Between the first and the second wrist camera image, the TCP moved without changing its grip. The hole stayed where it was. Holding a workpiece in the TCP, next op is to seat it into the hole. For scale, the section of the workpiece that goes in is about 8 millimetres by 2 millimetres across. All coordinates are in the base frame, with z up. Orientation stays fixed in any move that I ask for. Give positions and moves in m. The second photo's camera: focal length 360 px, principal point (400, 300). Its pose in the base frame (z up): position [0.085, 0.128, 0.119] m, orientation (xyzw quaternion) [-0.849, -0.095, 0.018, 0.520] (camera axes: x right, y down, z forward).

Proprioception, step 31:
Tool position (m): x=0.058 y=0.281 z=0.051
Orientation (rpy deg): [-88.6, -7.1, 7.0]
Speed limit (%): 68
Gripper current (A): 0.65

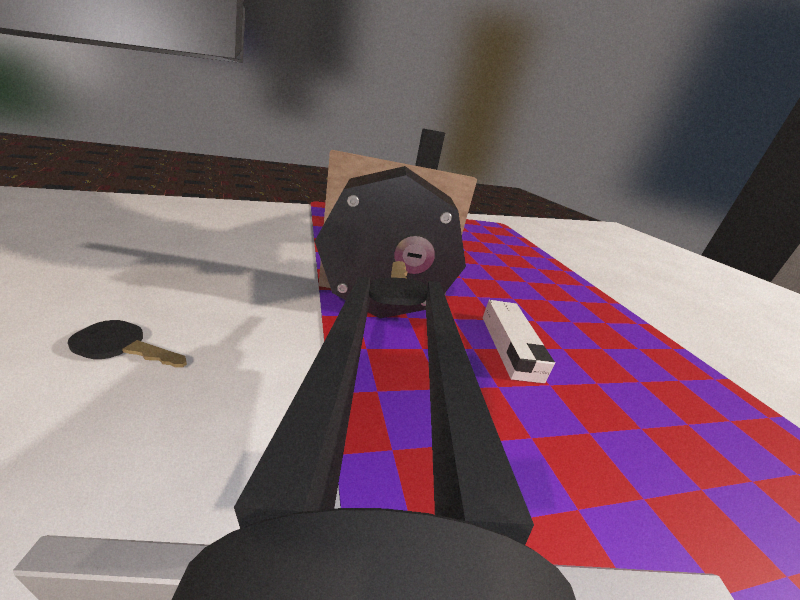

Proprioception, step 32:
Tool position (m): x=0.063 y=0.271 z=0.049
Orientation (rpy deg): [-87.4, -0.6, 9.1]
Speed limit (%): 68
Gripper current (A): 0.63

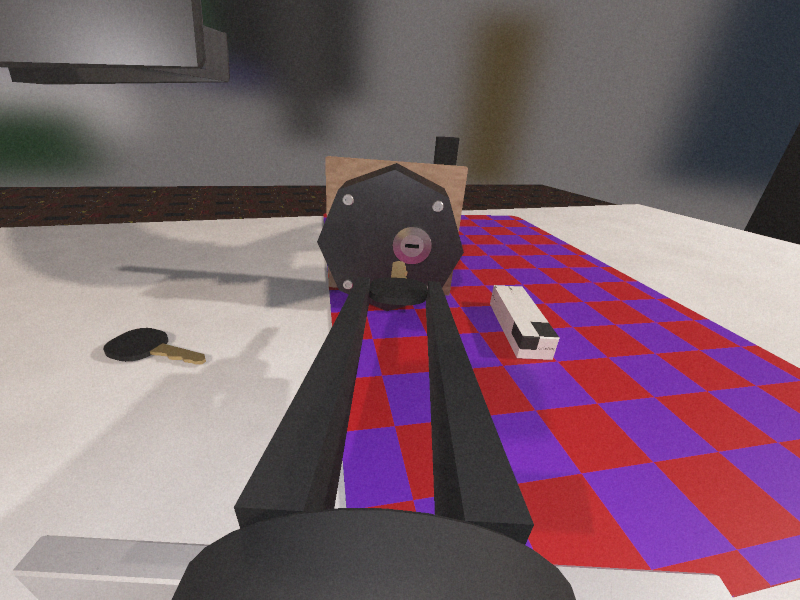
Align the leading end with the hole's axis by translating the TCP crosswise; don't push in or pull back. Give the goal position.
x=0.069 y=0.272 z=0.052
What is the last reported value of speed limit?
68%
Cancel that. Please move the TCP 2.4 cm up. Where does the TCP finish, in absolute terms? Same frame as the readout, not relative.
x=0.063 y=0.271 z=0.073
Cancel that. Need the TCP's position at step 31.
x=0.058 y=0.281 z=0.051
